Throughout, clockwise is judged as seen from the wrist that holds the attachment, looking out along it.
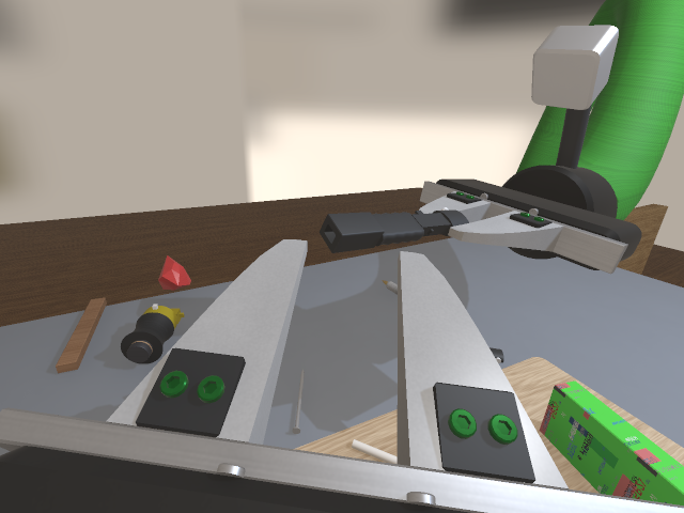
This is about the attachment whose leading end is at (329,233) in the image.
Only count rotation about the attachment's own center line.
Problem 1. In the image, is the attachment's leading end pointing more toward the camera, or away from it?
Toward
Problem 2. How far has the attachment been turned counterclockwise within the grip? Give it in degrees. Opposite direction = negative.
24
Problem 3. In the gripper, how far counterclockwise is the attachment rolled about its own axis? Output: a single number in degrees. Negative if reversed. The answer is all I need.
24
